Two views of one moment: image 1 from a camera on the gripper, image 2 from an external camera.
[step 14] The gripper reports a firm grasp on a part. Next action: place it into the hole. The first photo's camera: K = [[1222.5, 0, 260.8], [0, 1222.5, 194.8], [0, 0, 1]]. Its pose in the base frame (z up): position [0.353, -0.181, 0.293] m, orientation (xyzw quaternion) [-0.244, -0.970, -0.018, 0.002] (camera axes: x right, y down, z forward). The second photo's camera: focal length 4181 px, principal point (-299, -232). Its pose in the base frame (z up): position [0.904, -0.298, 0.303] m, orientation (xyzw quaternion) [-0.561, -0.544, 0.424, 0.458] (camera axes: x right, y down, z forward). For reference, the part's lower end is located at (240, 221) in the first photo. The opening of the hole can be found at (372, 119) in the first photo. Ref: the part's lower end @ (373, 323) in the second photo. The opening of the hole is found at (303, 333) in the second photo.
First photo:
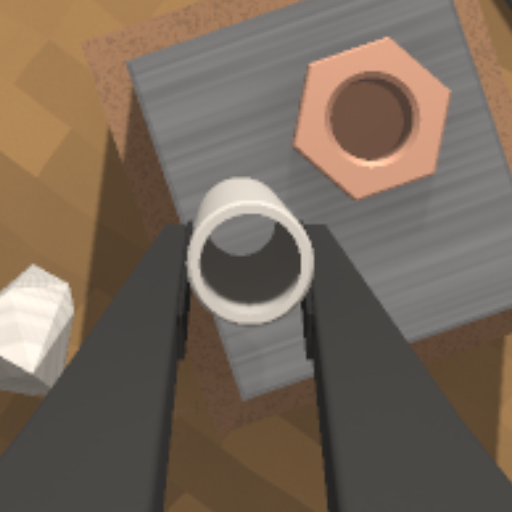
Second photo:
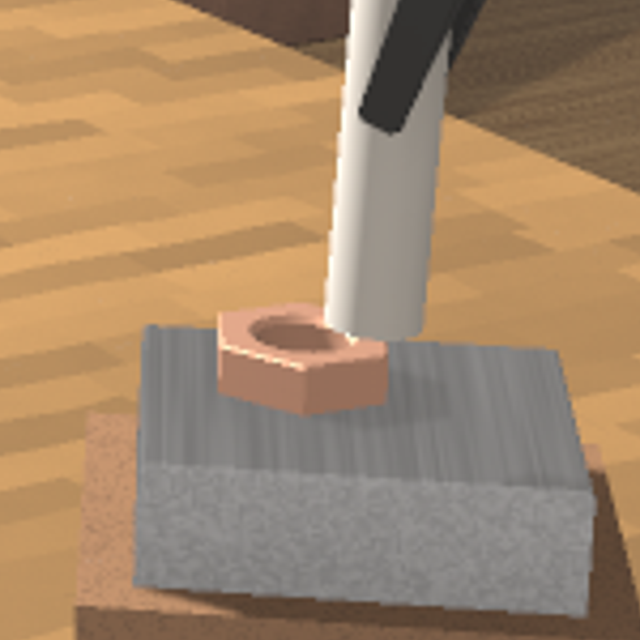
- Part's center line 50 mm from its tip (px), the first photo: (248, 253)
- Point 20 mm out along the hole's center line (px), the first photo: (386, 115)
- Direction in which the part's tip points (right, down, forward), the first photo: [-0.03, -0.05, 1.00]
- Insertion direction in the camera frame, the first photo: [-0.01, -0.03, 1.00]
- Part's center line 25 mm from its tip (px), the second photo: (389, 152)
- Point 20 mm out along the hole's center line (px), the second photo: (310, 203)
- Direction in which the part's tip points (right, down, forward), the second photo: [-0.05, 0.98, 0.21]
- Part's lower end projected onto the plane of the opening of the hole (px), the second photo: (368, 401)
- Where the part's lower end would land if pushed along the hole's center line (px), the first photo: (240, 217)
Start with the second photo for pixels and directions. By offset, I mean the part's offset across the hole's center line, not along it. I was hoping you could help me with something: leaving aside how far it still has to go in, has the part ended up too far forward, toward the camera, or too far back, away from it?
forward
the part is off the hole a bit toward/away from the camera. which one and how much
toward, 25.6 mm
